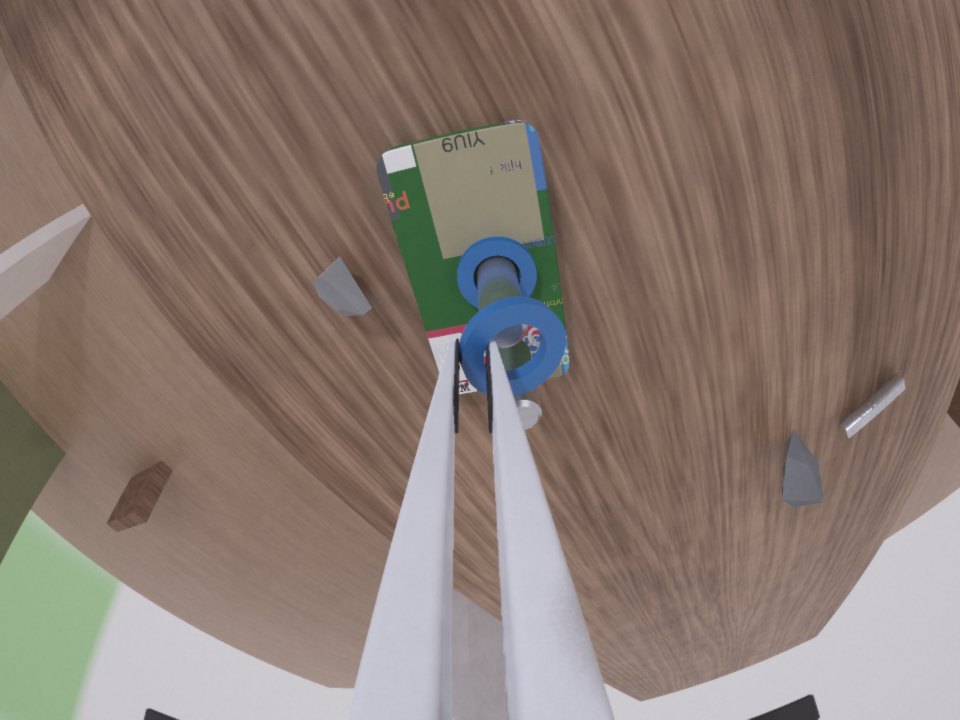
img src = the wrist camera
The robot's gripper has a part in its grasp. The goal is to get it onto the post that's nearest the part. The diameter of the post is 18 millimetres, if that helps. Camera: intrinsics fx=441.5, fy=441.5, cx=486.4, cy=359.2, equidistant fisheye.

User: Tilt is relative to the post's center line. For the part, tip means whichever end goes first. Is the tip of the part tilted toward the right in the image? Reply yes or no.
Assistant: no
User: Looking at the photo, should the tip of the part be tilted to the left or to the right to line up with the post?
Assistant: To the right.
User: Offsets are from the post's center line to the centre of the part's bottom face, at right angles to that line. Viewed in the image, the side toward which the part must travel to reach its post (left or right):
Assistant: Left
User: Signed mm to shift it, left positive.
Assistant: 2 mm
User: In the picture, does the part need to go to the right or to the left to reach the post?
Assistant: It needs to go to the left.
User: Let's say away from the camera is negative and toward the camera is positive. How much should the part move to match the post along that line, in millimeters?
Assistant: -3 mm
